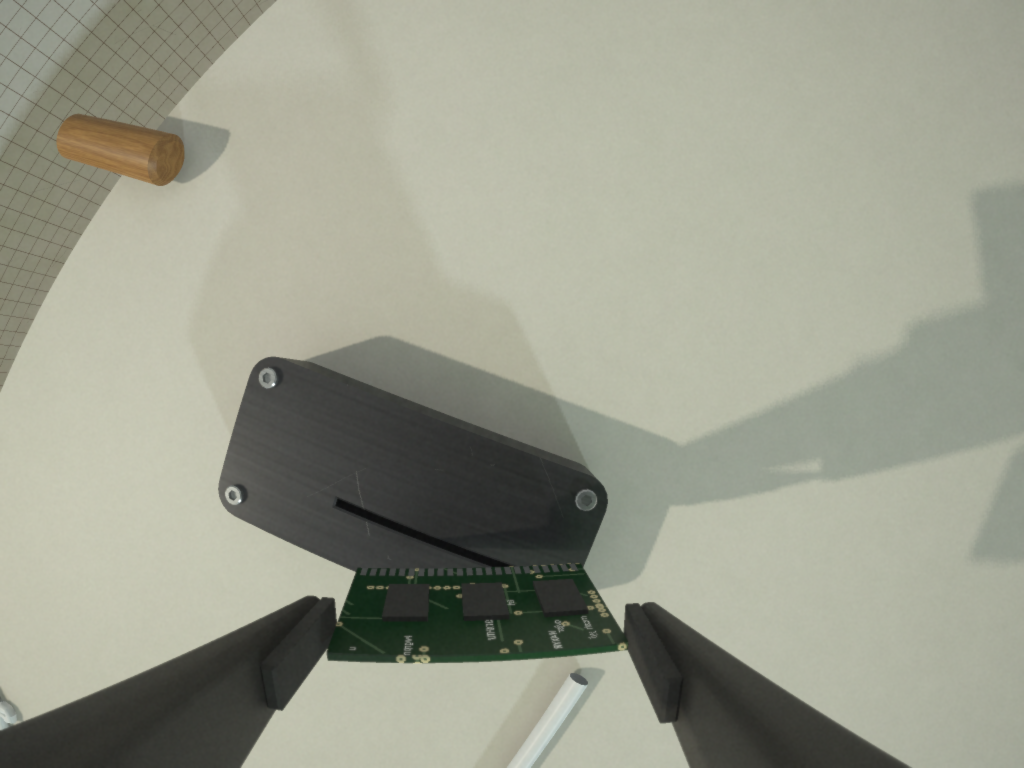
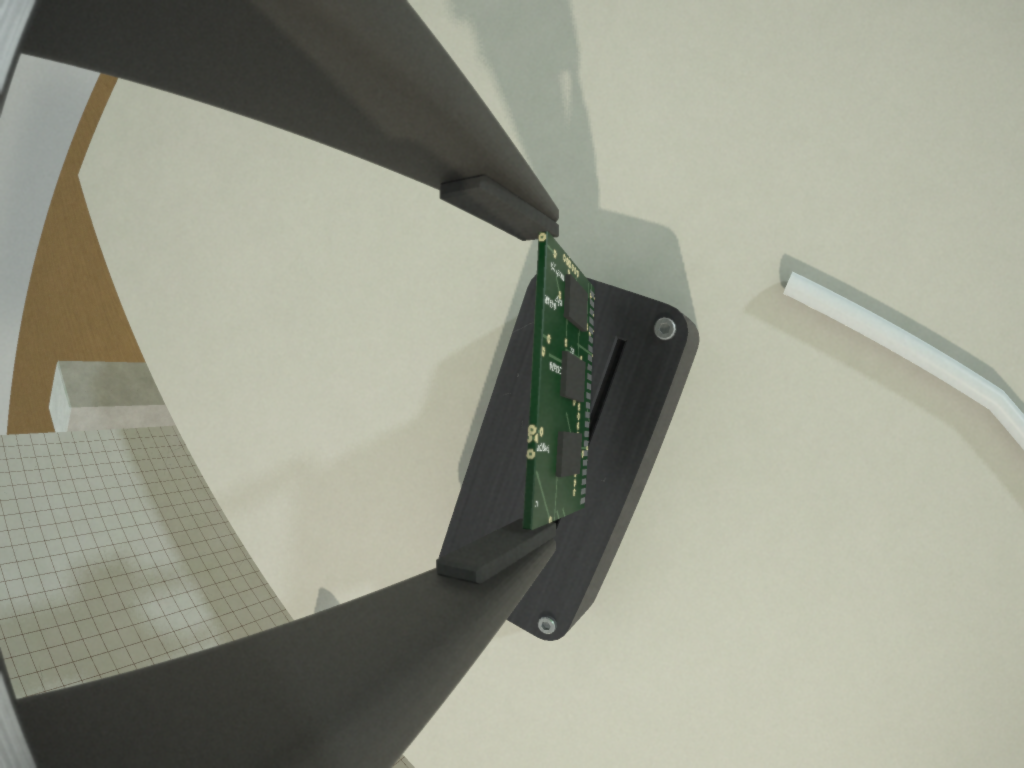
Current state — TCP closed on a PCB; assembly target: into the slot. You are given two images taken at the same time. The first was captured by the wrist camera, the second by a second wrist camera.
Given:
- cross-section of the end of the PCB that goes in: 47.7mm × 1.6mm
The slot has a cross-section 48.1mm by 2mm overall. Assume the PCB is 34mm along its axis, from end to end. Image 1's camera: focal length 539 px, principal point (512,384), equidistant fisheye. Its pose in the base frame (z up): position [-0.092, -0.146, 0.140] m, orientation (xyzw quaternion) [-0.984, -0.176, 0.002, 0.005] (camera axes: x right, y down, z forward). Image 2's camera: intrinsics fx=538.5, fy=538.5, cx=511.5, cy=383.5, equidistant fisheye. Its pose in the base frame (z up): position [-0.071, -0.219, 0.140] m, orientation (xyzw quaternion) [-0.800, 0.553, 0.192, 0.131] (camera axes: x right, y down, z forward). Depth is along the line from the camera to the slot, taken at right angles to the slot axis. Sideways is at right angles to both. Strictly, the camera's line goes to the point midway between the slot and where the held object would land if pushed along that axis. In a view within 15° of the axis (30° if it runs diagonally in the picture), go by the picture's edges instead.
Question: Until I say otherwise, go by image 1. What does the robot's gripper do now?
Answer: Tilt the PCB's rear end 8° left and 2° towards the camera, pivoting on its leading end. Roll it 20° clockwise, as seen from its rear end. Move the PCB 10.4 mm left. Then push it straight in.
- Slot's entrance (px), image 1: (430,540)
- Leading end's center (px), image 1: (469,570)
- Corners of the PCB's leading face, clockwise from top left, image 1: (359,567), (578,562), (577,569), (360,574)
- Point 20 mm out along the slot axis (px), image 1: (415,568)
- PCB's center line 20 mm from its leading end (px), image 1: (474,616)
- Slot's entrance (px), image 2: (586,436)
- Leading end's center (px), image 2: (587,396)
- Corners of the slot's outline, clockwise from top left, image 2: (617,338), (624,341), (555,526), (548,523)
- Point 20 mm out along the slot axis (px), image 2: (553,445)
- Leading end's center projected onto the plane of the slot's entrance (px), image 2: (601,395)
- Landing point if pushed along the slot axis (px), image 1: (473,556)
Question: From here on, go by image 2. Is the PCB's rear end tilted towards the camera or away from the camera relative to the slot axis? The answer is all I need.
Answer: Towards
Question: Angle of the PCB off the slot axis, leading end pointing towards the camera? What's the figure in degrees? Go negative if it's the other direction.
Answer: -7
